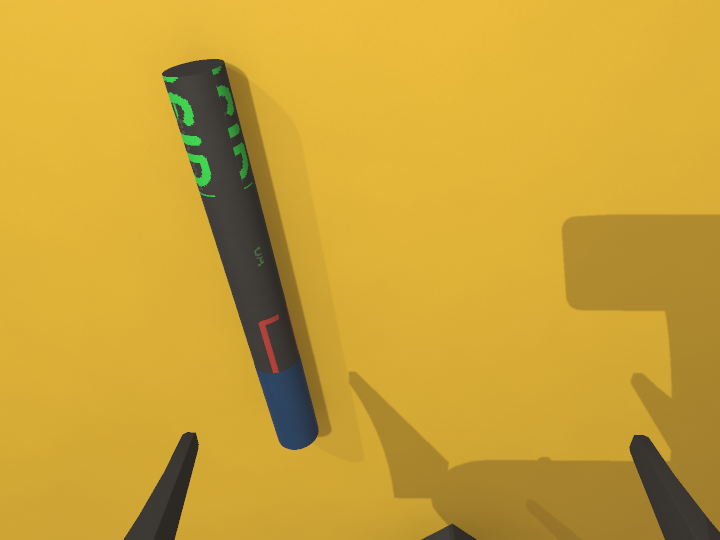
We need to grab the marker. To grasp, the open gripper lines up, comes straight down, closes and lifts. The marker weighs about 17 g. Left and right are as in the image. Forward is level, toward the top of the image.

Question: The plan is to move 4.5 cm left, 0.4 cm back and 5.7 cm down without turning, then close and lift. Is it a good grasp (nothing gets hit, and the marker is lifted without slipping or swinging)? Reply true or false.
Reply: false

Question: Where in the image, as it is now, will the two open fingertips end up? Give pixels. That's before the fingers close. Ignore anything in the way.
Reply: (102, 297) and (411, 297)

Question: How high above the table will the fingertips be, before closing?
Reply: 1.6 cm

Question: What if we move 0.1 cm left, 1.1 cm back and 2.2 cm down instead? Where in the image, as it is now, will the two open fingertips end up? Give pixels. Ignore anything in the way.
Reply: (219, 400) and (582, 402)

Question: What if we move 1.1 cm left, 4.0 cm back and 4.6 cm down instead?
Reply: (218, 407) and (510, 409)

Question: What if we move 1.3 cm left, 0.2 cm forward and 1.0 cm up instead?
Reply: (119, 467) and (586, 471)

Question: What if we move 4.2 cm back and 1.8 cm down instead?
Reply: (236, 486) and (568, 488)
